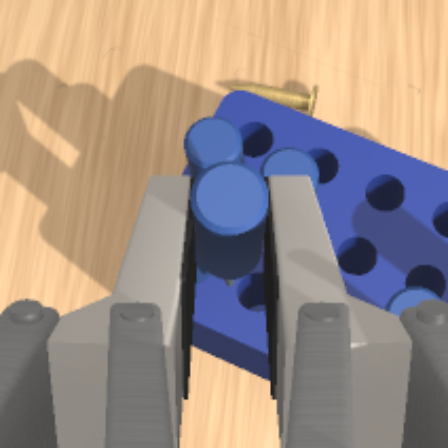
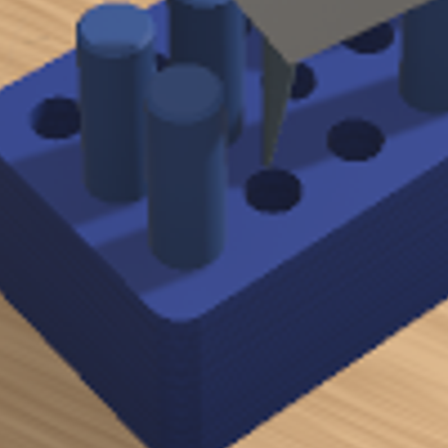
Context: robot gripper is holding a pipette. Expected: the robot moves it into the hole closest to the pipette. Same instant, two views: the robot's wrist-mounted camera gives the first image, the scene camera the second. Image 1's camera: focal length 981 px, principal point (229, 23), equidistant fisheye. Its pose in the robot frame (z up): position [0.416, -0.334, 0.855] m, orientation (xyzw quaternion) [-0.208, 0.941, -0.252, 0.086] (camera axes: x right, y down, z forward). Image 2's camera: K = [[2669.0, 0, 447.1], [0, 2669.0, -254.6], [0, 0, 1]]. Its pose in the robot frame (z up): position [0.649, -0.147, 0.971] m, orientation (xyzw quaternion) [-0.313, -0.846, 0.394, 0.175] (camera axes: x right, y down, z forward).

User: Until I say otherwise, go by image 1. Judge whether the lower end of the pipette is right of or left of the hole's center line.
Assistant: left

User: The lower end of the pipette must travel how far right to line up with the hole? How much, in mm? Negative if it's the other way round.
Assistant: 6.2
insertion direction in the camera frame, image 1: [0.06, 0.51, 0.86]
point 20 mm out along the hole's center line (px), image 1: (255, 269)

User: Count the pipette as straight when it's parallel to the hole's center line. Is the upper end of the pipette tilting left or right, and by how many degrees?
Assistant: Right, 3.2 degrees

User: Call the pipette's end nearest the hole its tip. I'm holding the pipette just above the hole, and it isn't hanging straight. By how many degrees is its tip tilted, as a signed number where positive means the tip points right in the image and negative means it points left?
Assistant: -3.2°
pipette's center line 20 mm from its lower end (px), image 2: (277, 80)
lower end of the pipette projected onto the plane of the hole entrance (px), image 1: (232, 298)

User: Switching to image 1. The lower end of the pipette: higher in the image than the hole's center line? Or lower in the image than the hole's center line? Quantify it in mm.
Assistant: lower, 1.6 mm

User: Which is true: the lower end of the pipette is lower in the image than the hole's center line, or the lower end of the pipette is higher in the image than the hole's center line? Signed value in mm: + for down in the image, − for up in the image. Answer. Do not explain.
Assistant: 1.6
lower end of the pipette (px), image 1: (229, 283)
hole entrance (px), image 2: (273, 191)
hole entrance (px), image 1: (257, 291)
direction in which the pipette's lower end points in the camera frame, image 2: [-0.13, 0.79, 0.60]
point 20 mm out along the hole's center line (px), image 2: (274, 112)

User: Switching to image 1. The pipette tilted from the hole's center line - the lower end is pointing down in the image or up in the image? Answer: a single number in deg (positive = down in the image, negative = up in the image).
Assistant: -3.6
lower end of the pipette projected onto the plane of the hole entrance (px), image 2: (266, 218)
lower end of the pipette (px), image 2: (266, 164)
